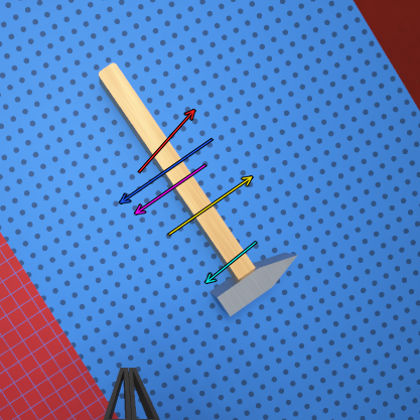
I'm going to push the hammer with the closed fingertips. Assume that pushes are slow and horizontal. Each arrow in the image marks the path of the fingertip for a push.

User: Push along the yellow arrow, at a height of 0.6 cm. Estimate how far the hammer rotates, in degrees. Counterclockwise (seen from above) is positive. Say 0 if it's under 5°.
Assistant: -45
